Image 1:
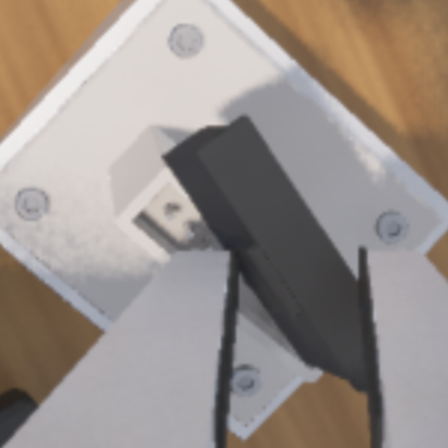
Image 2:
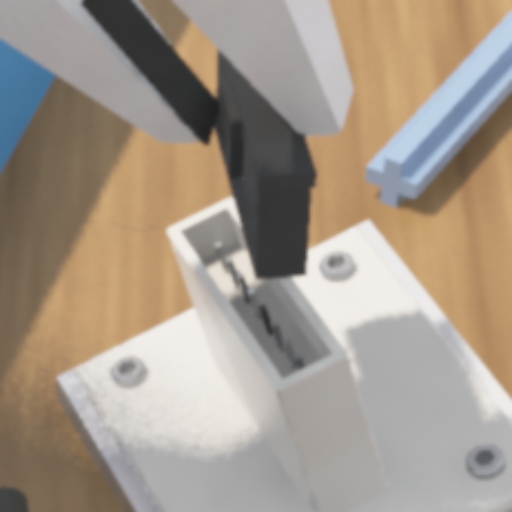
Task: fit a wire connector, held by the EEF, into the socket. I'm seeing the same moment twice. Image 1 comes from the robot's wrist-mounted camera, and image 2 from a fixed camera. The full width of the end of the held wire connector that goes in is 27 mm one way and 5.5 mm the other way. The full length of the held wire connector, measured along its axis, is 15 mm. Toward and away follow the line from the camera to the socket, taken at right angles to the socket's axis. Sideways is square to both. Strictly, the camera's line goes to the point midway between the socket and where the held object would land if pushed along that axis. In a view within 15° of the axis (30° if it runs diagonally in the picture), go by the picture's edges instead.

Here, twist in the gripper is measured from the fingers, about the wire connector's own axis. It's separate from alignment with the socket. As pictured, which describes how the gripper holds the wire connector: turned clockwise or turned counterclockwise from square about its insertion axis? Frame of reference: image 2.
It's held turned counterclockwise from square.
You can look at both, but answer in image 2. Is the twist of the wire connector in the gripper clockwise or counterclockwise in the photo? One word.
counterclockwise
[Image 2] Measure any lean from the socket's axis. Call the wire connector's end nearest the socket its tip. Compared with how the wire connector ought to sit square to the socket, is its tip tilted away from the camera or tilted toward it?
Toward it
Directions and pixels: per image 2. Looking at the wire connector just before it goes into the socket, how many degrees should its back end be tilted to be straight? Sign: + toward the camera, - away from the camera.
+4°
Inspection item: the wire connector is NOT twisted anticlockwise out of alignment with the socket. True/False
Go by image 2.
True
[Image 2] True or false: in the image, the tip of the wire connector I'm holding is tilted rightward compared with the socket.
False
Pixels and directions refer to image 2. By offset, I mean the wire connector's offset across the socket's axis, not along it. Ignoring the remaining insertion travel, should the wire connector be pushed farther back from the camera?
No.
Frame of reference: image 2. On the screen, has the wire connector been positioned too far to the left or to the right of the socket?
It has been positioned too far to the right.
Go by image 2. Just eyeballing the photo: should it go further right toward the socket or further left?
It should go further left.
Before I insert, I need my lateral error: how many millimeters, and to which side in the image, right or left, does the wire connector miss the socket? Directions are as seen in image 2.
3.6 mm, right
